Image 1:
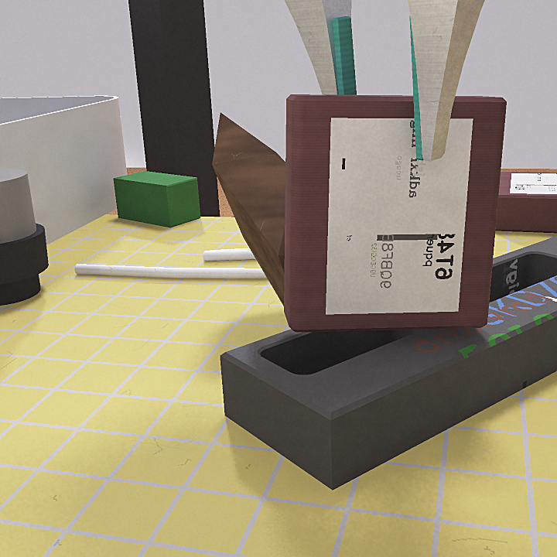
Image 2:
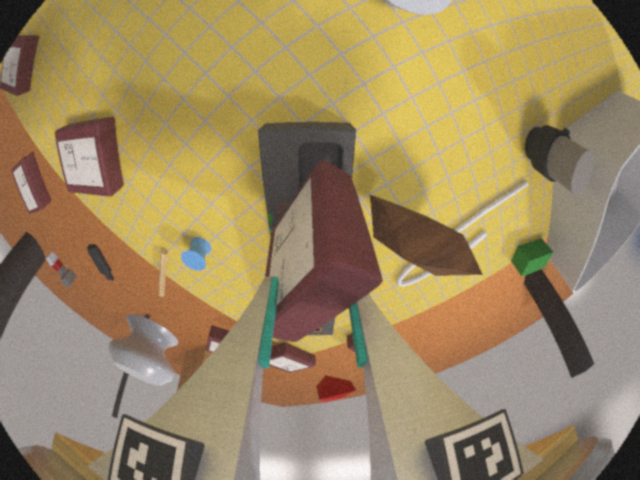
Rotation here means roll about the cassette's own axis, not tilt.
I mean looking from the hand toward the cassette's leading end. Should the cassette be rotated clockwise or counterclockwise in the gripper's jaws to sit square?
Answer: Counterclockwise
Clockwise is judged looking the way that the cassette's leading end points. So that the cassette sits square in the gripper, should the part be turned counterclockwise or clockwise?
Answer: Counterclockwise
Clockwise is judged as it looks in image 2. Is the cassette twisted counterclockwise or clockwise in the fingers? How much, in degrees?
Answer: Clockwise, 31.6 degrees
